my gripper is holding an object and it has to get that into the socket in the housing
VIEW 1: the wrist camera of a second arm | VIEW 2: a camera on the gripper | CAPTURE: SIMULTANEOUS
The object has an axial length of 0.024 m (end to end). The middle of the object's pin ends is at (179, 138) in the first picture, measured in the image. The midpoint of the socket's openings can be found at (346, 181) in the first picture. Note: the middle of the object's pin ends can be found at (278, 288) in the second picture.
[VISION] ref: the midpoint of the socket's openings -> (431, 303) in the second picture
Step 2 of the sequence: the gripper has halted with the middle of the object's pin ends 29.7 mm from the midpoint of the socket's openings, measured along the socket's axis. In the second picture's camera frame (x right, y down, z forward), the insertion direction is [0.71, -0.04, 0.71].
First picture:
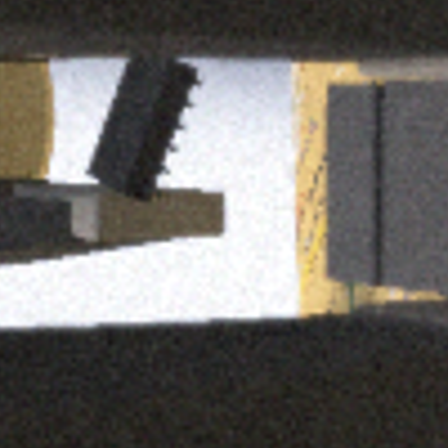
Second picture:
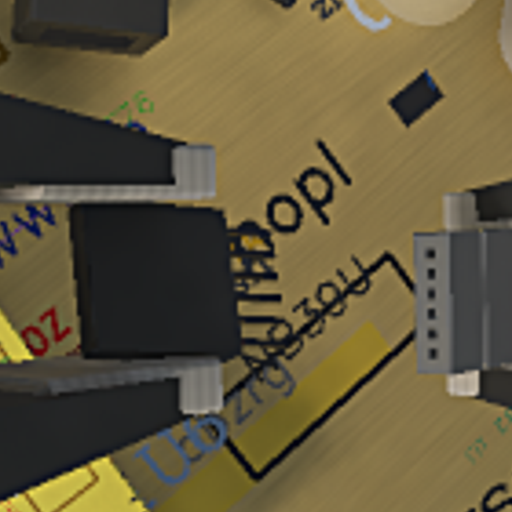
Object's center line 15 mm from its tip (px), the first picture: (140, 123)
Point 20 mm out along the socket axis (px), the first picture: (229, 174)
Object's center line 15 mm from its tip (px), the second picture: (159, 281)
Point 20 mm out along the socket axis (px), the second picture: (332, 314)
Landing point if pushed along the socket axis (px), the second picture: (432, 275)
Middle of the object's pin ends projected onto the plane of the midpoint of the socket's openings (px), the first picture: (344, 142)
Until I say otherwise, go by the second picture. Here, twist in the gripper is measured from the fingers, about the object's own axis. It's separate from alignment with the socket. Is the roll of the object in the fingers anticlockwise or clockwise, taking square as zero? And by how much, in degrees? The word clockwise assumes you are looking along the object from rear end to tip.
19° anticlockwise
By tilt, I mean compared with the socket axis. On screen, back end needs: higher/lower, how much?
Lower, 7°
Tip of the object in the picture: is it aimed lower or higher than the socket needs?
lower
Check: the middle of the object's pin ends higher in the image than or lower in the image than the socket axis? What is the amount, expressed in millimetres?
4 mm higher
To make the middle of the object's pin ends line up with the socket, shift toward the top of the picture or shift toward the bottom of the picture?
Down
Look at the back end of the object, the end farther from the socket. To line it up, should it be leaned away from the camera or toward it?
Toward it
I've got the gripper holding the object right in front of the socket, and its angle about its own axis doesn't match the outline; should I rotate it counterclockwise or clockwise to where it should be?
Rotate it 18° clockwise.
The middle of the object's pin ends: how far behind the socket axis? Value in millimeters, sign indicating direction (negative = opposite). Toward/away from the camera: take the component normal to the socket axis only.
-1
